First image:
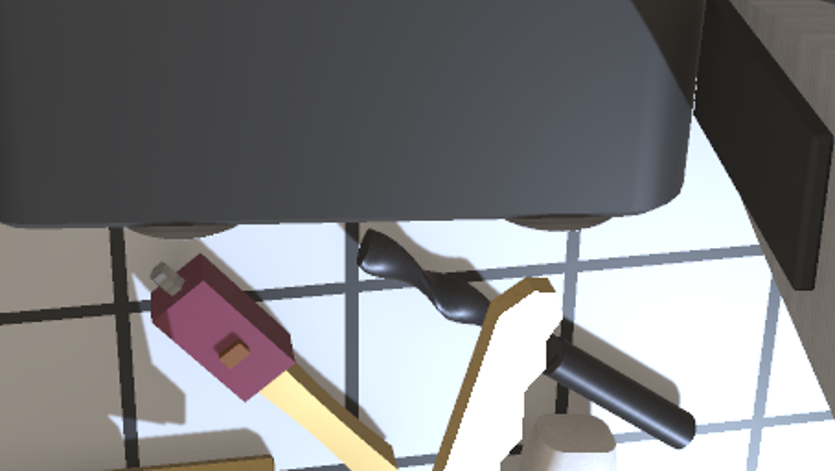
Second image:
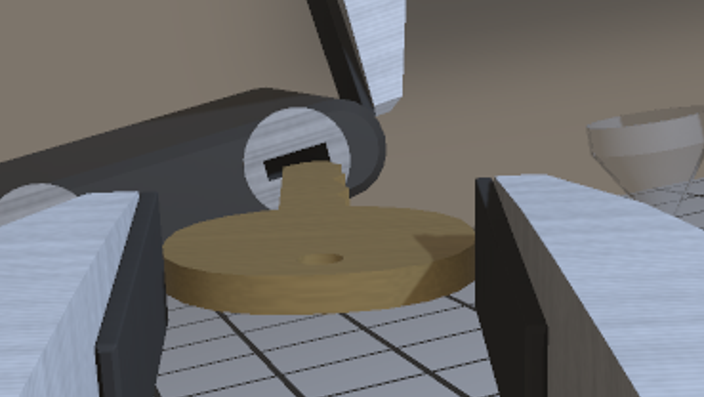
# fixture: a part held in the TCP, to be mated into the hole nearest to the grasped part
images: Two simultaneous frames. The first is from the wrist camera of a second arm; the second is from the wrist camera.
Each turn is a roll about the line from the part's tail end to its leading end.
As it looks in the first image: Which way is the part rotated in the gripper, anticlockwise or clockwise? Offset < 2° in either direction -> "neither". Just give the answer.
neither
